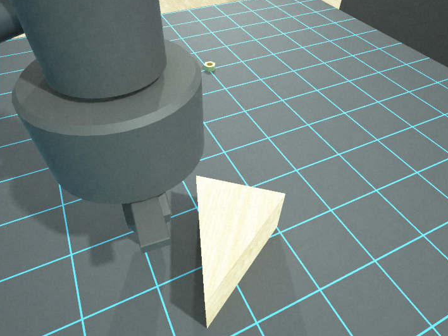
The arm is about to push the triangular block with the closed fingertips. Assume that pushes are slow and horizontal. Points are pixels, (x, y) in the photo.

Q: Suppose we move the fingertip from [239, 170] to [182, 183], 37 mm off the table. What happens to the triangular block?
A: It slides, and turns counterclockwise by about 20° (seen from above).
